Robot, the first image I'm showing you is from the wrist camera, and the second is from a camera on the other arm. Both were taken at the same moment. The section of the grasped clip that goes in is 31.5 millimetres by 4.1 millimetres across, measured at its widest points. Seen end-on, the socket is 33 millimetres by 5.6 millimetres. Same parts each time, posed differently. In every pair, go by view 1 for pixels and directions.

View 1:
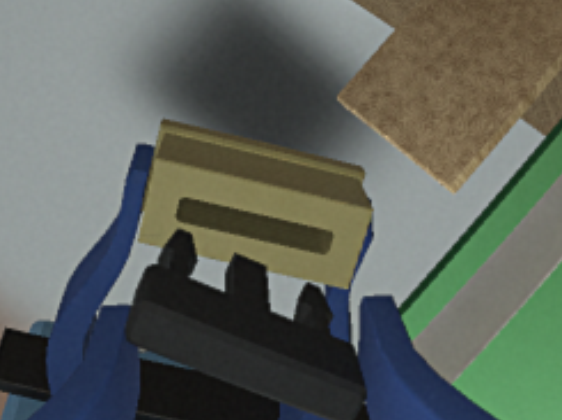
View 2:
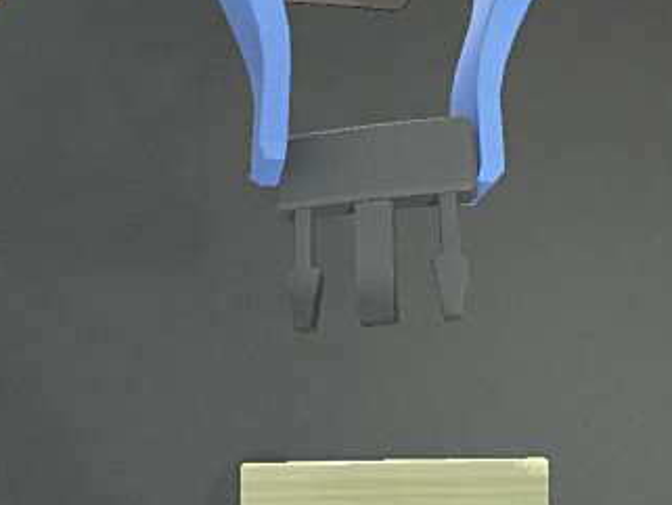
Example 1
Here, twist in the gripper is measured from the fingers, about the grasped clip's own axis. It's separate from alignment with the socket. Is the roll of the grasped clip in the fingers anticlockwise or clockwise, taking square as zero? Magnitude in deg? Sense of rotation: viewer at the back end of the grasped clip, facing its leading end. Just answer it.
26 degrees clockwise
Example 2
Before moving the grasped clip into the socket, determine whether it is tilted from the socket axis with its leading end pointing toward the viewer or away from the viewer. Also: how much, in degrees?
0 degrees
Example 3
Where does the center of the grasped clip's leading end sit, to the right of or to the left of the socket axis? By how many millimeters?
2 mm left
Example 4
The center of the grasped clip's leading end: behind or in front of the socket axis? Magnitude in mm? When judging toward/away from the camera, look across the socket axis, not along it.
1 mm in front
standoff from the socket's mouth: 24 mm

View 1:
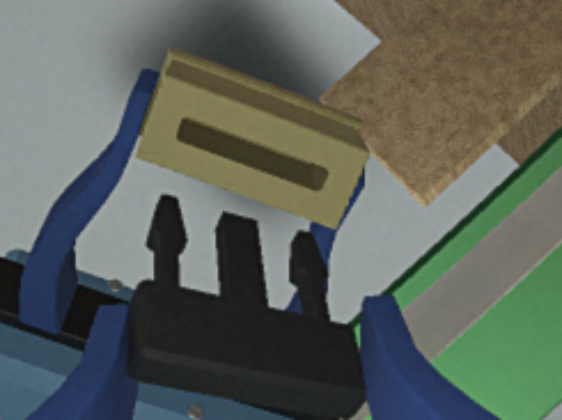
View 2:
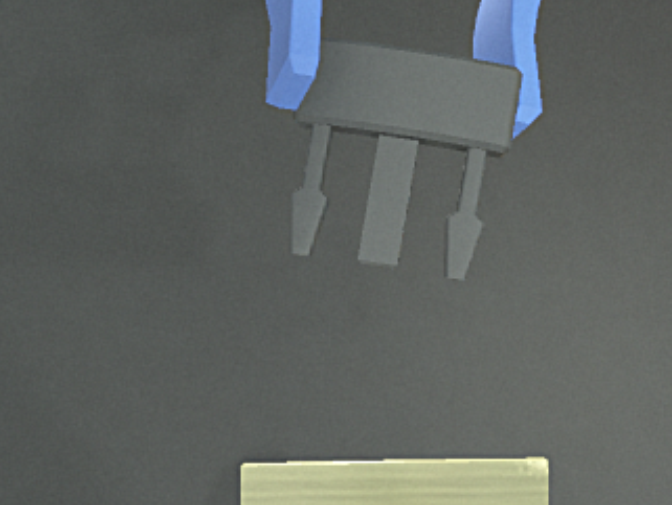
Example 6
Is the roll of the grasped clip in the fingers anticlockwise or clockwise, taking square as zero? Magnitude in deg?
24 degrees clockwise
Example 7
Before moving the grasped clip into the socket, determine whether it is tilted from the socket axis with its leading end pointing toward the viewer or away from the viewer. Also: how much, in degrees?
20 degrees toward
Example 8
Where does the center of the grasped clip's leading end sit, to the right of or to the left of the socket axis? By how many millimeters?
4 mm left
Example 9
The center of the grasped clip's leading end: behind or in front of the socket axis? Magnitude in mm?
3 mm behind
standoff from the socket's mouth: 32 mm

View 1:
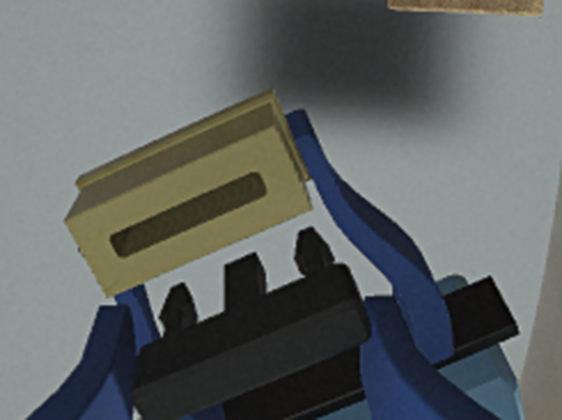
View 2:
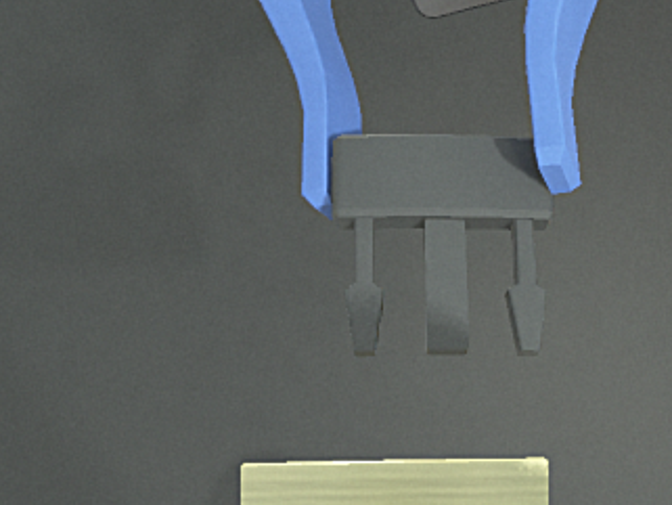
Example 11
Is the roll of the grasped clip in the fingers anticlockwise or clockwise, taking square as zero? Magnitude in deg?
23 degrees anticlockwise
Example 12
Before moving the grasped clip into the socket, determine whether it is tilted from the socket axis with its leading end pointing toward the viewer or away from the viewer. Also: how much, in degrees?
0 degrees
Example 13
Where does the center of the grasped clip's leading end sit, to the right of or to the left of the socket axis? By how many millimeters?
11 mm right
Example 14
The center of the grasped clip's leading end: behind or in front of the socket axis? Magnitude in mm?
3 mm behind
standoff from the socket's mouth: 16 mm

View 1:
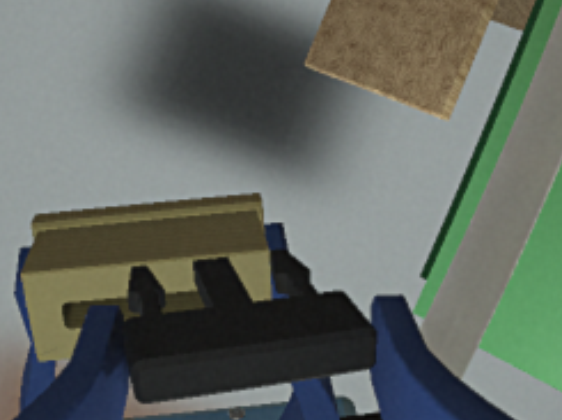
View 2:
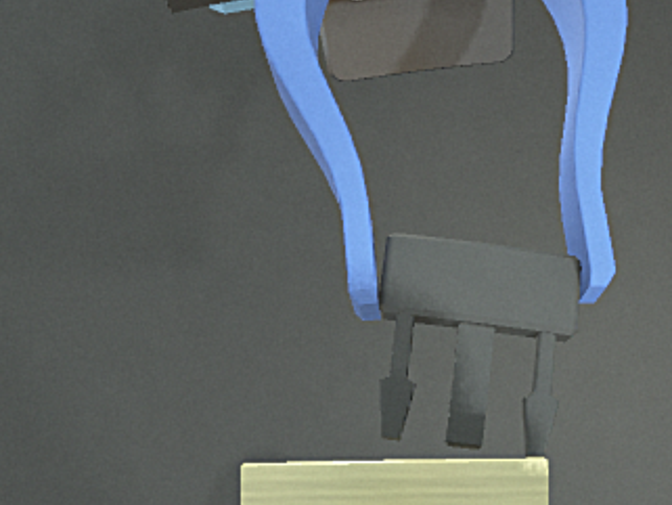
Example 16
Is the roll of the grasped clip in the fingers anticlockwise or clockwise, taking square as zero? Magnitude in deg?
0 degrees
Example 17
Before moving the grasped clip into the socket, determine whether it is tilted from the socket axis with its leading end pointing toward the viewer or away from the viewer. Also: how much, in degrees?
0 degrees
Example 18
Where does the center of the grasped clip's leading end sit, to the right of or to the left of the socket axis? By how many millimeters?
11 mm right
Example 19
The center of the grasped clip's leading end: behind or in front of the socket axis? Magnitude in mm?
9 mm in front
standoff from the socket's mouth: 4 mm

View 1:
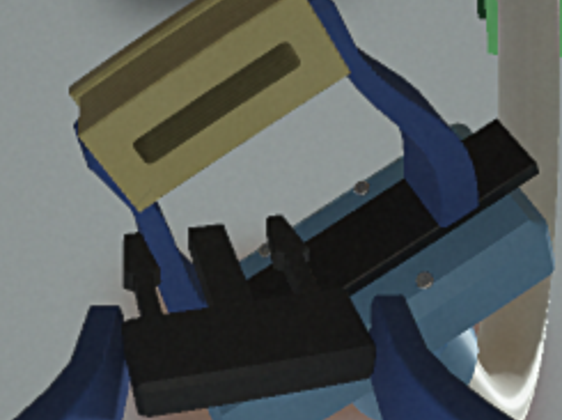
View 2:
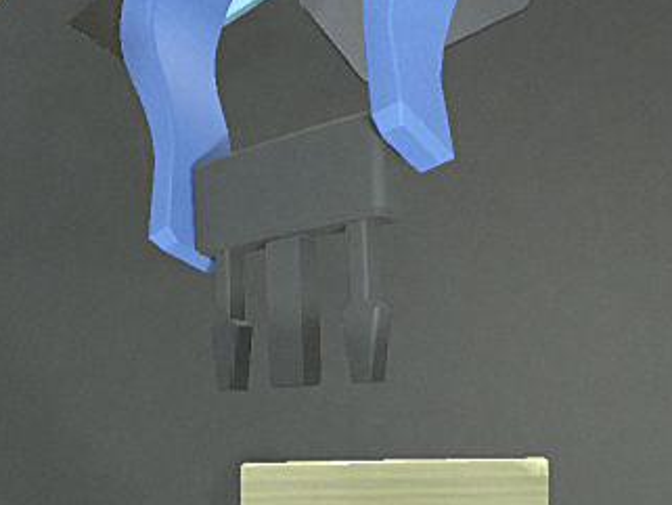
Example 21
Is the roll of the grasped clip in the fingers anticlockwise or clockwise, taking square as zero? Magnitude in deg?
4 degrees clockwise
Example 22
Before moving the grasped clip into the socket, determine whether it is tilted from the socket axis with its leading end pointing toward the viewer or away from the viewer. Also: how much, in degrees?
10 degrees toward
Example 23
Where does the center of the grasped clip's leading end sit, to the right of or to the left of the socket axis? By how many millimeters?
10 mm left
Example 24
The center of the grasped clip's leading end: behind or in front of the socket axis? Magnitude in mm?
18 mm behind
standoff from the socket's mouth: 10 mm
